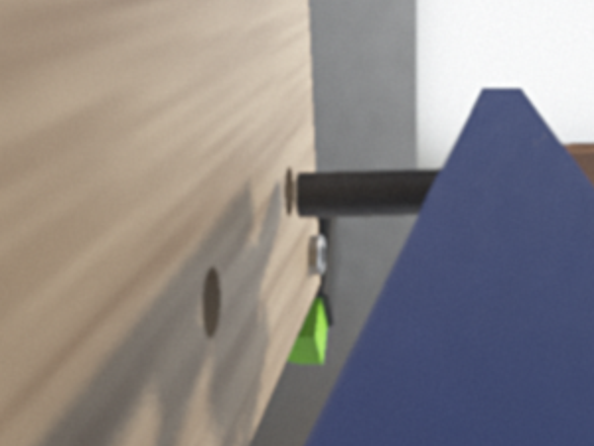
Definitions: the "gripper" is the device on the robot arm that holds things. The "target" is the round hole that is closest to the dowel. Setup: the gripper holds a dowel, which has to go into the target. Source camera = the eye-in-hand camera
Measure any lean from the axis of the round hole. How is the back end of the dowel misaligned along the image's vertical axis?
Tilted up

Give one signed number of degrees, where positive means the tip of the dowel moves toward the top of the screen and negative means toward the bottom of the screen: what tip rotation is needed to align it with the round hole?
1.6

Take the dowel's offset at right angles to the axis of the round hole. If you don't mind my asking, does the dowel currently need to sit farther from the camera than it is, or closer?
farther

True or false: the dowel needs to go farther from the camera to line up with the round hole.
True
